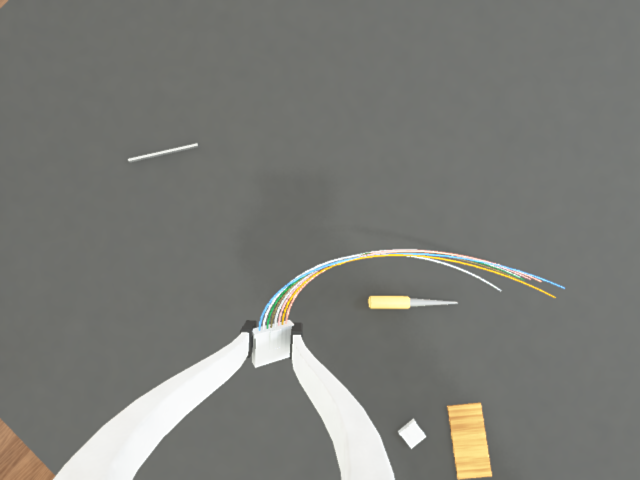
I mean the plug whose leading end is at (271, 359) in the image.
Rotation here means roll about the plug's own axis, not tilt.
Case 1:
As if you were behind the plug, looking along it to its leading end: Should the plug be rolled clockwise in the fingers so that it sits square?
Yes
